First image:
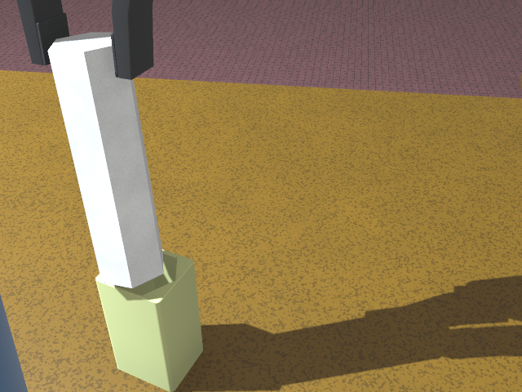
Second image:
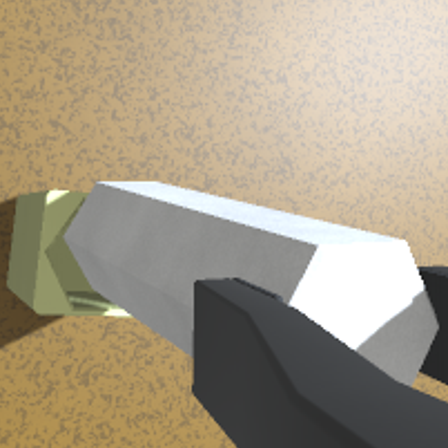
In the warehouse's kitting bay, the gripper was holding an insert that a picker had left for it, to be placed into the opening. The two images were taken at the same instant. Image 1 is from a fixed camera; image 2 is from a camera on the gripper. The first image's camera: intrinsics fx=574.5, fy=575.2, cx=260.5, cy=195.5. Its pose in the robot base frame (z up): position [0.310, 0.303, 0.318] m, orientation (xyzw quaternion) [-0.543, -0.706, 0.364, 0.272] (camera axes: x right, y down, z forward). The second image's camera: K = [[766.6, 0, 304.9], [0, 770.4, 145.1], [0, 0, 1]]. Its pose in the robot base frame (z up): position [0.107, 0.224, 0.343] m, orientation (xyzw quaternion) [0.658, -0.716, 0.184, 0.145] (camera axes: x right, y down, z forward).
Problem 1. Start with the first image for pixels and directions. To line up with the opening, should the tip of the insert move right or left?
right

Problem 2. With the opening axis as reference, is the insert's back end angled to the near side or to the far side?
far side

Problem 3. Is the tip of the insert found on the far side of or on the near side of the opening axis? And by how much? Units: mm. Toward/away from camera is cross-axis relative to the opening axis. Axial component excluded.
near side, 4 mm

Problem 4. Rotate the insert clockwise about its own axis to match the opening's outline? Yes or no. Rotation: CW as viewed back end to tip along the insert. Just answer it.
yes

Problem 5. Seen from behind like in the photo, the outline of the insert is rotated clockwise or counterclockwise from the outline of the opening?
counterclockwise

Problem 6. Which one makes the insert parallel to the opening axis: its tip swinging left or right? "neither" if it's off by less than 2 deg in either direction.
neither
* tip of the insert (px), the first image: (133, 269)
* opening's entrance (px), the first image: (145, 269)
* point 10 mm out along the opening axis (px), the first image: (143, 257)
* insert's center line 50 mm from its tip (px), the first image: (118, 193)
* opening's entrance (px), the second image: (110, 255)
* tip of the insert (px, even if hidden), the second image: (123, 233)
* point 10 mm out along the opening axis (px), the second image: (117, 256)
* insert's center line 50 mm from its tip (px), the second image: (183, 259)
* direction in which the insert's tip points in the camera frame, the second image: [-0.53, -0.05, 0.84]
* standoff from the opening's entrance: 5 mm
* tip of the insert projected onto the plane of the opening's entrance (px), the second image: (119, 233)
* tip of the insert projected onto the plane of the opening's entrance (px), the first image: (134, 276)

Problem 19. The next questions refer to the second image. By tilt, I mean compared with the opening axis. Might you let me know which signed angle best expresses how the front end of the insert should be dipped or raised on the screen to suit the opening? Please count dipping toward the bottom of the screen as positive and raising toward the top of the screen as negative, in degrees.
+7°

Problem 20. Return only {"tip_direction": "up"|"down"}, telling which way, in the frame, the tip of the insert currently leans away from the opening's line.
{"tip_direction": "up"}
